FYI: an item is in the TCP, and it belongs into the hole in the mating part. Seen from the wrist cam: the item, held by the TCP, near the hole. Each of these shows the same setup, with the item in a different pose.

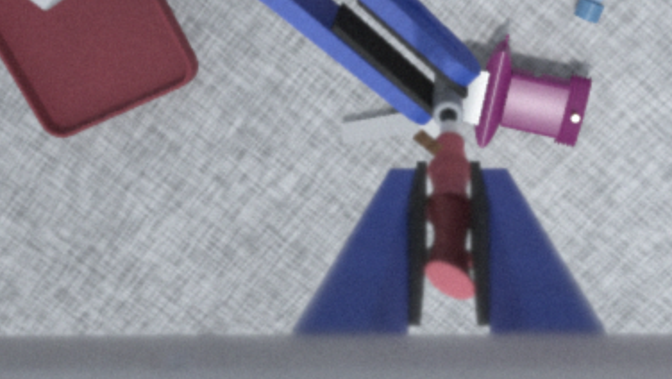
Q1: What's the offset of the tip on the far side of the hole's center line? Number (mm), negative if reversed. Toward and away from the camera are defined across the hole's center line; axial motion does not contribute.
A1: -7
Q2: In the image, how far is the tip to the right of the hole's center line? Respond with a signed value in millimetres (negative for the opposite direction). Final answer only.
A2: 0
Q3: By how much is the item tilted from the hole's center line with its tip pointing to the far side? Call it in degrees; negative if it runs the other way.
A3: -2
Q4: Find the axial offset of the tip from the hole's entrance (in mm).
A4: 19 mm

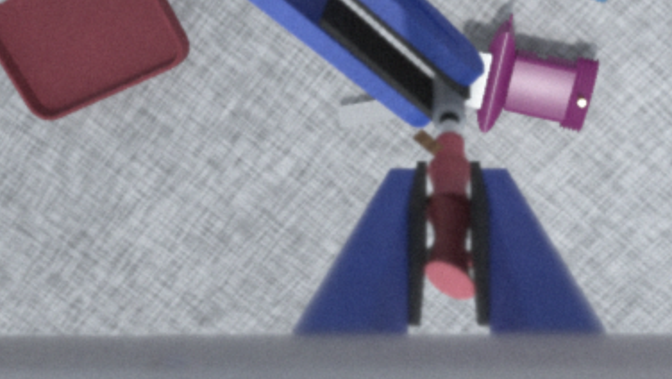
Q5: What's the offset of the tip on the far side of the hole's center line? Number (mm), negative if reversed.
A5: 0
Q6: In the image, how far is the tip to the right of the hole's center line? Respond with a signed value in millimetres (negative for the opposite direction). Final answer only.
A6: 0
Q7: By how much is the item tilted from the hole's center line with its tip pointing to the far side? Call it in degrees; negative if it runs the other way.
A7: 0
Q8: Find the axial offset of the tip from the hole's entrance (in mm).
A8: 3 mm

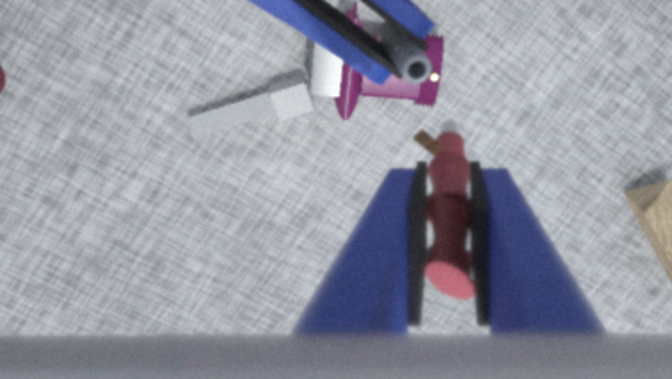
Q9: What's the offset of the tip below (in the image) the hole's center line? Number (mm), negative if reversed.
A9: +4
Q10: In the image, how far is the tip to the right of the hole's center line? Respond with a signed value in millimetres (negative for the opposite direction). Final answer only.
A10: +1
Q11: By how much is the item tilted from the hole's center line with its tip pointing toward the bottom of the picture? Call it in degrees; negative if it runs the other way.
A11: 0
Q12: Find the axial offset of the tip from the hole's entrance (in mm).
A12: 20 mm

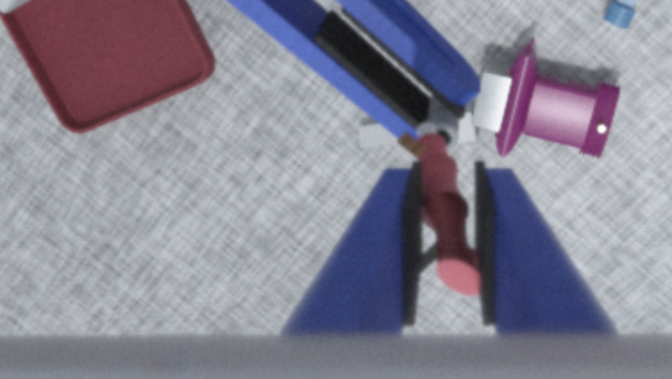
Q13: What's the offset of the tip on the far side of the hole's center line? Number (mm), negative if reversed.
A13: -2
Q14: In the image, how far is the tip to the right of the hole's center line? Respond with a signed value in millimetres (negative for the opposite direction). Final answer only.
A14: -3
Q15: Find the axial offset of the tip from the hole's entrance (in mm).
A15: 1 mm

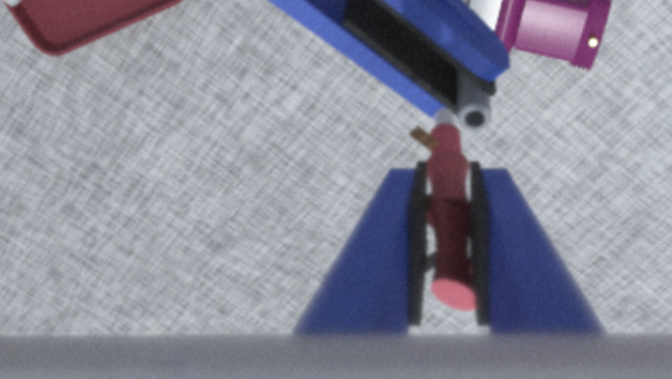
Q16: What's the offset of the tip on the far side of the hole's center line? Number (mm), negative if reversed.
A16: -3
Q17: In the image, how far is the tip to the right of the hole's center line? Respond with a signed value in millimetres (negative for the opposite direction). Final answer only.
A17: -6
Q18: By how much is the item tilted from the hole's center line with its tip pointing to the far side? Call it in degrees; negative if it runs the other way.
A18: 0
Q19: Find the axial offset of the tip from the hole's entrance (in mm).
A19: 2 mm

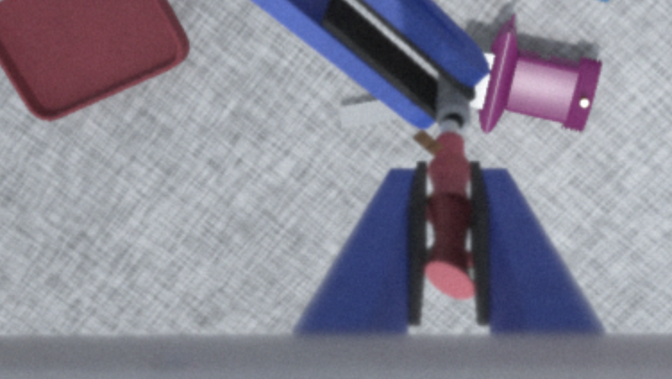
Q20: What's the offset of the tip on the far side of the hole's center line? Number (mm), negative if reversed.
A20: +1
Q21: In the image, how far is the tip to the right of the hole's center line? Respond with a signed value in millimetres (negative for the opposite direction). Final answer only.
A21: -1
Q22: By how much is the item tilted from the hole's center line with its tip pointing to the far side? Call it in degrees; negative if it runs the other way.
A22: 0
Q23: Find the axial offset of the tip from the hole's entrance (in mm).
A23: 1 mm

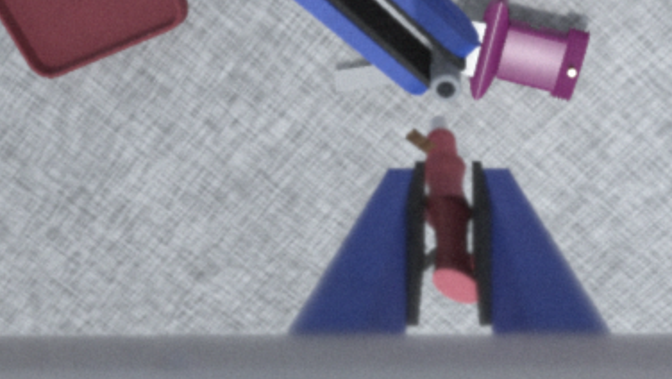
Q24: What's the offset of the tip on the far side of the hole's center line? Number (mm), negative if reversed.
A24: -1
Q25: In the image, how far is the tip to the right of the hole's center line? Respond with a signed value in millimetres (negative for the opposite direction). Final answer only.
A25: -1
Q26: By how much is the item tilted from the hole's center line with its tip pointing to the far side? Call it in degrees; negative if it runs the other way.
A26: 0
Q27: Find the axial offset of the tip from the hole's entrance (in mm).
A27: 16 mm

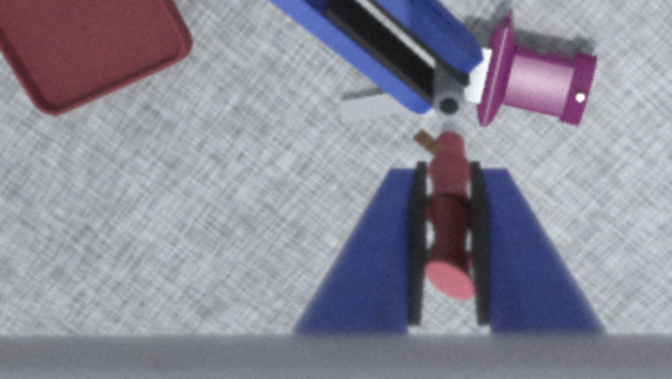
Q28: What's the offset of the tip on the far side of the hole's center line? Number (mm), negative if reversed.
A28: 0
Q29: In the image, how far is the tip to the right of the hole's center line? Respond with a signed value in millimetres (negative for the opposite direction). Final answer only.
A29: 0
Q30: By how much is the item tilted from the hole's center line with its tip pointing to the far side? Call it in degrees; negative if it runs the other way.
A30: 0
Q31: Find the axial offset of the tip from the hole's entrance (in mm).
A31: 9 mm
